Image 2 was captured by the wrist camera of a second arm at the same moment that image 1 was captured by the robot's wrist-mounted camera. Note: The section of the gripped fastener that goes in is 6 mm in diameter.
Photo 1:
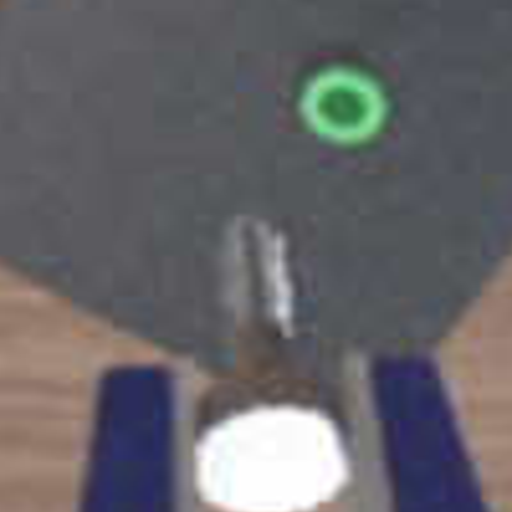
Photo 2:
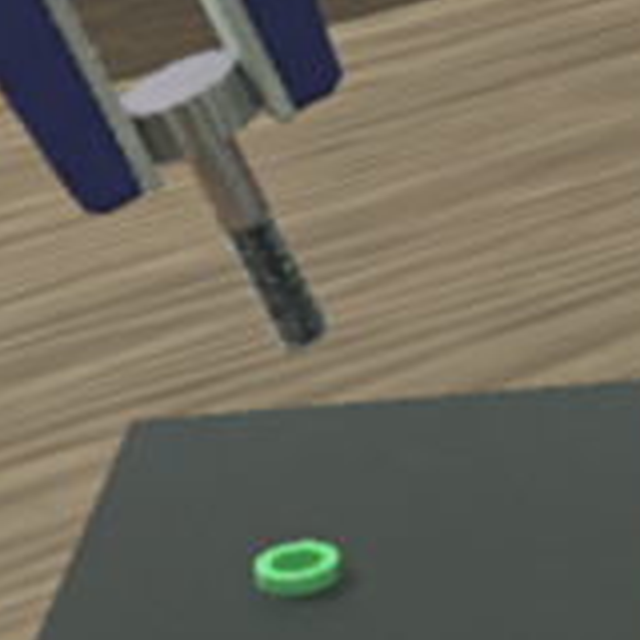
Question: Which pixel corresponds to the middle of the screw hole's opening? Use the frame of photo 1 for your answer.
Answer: (342, 107)
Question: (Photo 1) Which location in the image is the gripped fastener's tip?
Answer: (249, 236)
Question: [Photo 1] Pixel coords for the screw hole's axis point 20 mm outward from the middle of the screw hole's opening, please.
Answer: (308, 207)
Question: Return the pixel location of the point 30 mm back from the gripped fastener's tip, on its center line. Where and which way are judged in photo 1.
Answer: (269, 444)
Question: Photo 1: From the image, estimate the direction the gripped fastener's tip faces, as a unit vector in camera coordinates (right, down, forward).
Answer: [-0.01, -0.44, 0.90]
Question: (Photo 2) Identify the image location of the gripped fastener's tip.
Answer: (306, 338)
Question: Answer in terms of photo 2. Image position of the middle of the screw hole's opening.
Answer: (296, 560)
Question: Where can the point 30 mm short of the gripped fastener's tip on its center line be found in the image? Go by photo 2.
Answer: (187, 104)
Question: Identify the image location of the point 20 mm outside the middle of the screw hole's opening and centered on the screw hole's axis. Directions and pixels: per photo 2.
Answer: (271, 398)
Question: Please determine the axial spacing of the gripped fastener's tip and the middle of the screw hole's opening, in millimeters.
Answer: 26 mm
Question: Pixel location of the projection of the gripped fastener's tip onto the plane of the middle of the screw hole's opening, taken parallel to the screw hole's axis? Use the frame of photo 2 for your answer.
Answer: (337, 547)
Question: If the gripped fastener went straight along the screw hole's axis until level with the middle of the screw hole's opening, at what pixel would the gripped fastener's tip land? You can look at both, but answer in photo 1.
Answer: (300, 107)
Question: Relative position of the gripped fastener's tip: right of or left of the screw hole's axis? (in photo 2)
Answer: right
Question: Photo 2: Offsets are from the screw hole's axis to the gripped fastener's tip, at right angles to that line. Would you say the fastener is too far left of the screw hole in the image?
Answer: No
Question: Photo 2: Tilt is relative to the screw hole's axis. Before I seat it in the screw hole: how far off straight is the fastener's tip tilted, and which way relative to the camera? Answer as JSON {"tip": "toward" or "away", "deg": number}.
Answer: {"tip": "away", "deg": 2}
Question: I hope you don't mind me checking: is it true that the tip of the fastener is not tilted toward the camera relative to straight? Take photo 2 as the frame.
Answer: Yes
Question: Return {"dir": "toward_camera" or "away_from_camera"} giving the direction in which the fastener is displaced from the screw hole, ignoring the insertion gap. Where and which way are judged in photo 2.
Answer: {"dir": "away_from_camera"}
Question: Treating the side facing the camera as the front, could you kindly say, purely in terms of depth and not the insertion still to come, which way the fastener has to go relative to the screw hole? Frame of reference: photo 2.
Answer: Toward the front
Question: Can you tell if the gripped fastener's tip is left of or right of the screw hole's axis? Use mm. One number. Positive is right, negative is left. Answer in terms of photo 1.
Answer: -5
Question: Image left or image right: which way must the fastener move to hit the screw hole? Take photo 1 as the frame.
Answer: Image right
